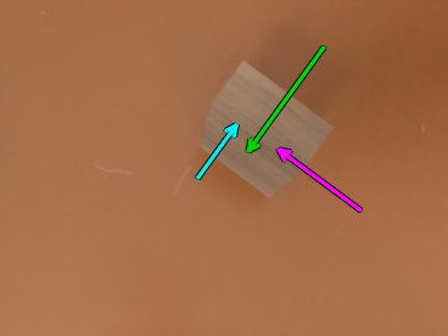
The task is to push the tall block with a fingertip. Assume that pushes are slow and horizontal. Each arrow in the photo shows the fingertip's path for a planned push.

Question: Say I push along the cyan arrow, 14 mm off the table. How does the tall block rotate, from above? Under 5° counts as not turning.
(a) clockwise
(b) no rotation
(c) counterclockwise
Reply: a
